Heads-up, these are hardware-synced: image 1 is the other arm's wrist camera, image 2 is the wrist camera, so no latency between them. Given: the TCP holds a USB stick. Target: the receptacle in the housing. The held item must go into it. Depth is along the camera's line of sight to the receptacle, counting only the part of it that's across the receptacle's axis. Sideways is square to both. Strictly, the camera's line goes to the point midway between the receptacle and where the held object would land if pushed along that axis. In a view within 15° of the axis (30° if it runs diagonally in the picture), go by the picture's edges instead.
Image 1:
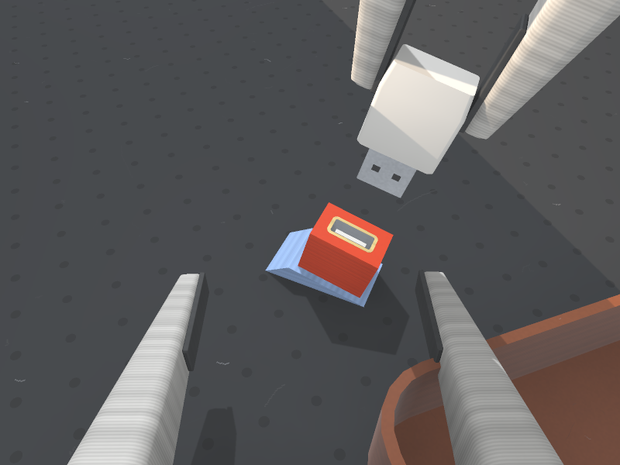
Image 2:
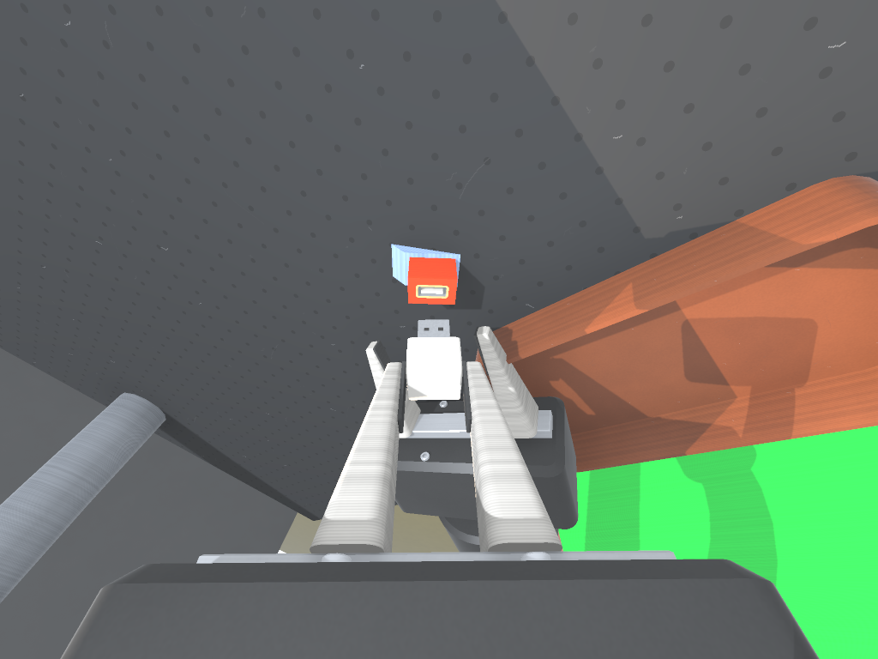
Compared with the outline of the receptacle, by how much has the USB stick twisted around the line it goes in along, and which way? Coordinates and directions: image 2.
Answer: Anticlockwise, 2.8°.
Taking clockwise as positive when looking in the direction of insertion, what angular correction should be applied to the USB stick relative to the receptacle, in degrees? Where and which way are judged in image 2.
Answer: 2.8°
